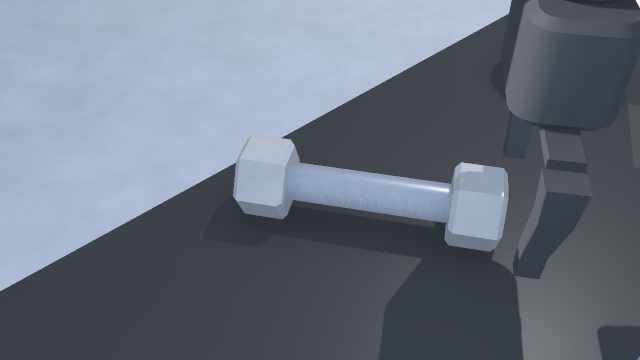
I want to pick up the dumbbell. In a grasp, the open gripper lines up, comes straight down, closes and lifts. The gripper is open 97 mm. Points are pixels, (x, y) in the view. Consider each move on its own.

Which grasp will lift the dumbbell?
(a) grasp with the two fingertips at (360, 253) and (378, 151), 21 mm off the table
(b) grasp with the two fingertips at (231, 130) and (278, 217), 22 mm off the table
(a)

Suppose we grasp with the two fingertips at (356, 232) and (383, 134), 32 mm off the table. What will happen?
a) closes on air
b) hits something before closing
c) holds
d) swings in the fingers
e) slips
e

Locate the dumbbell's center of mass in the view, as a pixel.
(368, 191)
